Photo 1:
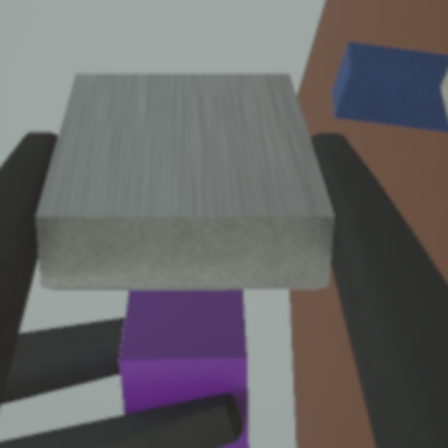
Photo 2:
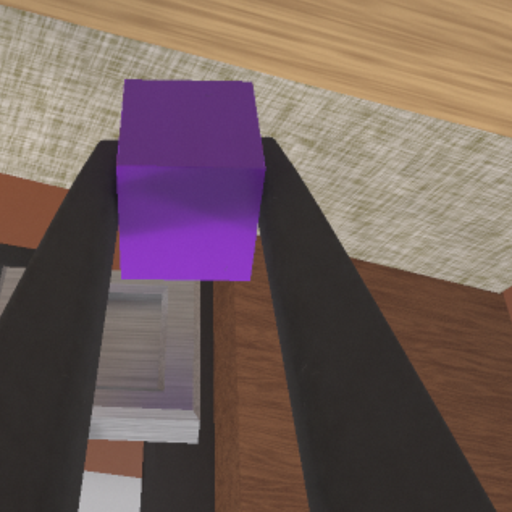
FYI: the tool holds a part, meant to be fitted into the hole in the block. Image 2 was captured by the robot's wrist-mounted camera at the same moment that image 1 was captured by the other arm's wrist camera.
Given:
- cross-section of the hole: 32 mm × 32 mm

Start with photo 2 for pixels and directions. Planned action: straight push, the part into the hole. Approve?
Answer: No. Tilt the part's back end 3° nearer to the camera, pivoting on its leading end. Shift the part 22 mm to the left and 1 mm further from the camera. Then slide it straight in.
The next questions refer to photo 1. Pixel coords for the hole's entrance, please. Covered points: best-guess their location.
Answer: [184, 193]
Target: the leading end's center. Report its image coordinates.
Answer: [184, 319]
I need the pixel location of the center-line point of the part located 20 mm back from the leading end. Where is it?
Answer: [187, 382]
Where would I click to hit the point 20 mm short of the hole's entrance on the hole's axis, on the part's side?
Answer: [184, 273]
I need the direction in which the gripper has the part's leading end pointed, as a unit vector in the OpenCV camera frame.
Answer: [-0.04, -0.92, -0.40]
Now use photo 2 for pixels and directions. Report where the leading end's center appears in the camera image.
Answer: [184, 232]
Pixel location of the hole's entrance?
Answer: [107, 333]
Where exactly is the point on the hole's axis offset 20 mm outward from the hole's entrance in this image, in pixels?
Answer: [104, 294]
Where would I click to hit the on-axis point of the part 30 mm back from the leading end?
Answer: [188, 143]
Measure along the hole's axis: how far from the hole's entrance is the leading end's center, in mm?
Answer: 49 mm
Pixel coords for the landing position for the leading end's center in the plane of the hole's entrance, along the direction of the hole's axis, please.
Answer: [179, 334]
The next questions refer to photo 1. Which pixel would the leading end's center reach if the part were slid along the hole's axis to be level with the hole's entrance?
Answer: [185, 147]
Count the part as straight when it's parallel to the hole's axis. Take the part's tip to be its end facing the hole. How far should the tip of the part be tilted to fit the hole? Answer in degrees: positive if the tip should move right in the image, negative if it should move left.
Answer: +3°
